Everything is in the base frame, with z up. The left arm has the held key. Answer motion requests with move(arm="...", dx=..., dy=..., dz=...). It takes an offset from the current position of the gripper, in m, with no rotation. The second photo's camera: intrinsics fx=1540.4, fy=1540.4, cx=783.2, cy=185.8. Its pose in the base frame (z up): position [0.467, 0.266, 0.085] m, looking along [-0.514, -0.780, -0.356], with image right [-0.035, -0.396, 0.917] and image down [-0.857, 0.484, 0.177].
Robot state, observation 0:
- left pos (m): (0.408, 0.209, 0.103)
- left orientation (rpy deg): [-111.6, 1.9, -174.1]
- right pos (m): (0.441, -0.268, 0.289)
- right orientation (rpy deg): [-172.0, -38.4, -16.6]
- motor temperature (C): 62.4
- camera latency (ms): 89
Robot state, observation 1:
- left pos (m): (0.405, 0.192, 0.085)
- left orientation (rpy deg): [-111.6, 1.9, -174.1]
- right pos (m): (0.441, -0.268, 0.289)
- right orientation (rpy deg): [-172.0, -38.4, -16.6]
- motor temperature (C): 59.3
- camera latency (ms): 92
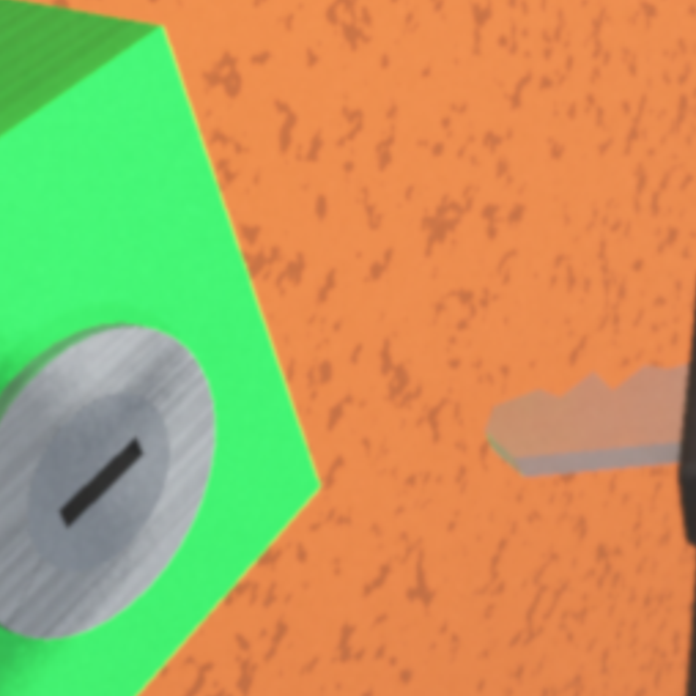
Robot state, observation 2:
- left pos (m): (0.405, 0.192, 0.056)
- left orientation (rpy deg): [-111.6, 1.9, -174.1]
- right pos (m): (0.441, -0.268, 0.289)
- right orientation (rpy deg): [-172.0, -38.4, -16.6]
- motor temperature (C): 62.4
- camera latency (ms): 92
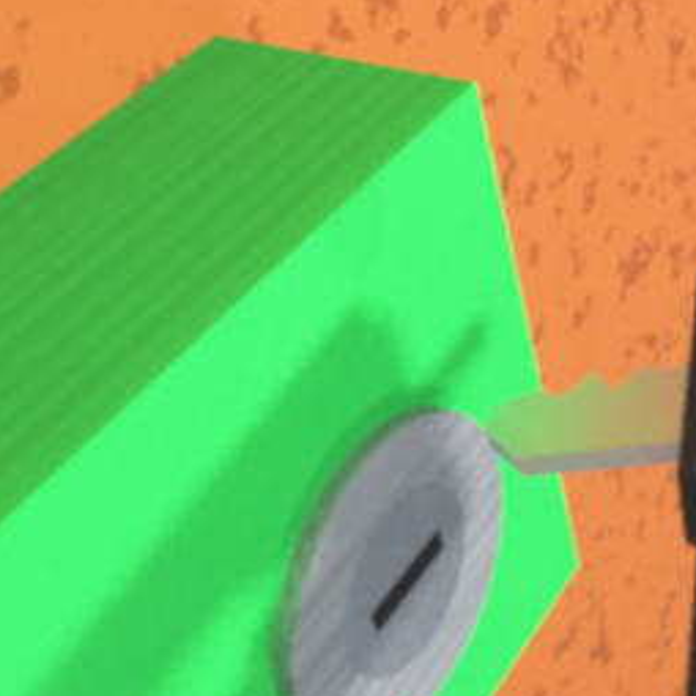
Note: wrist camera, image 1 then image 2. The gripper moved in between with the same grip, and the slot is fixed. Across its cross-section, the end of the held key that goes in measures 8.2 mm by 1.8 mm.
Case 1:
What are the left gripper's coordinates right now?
(0.405, 0.192, 0.056)
